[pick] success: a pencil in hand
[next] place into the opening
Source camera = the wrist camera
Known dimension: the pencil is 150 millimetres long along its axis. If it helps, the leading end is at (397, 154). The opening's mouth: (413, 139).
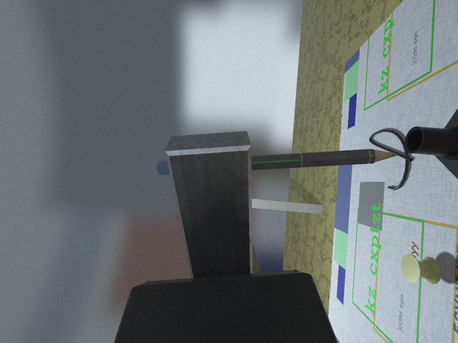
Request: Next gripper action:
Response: Tilt the pencil's rear end 9° up in the image and 4° toward the camera, pivoting on its leading end. Shift the pencil 9 mm up in the image and 3 mm away from the camera. Then push it straight in.
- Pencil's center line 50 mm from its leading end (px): (311, 159)
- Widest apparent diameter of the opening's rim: 22 px
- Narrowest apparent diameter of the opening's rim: 14 px
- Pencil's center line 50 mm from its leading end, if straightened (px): (313, 147)
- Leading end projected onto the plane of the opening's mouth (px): (414, 156)
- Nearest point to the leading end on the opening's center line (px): (397, 138)
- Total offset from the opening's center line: 10 mm
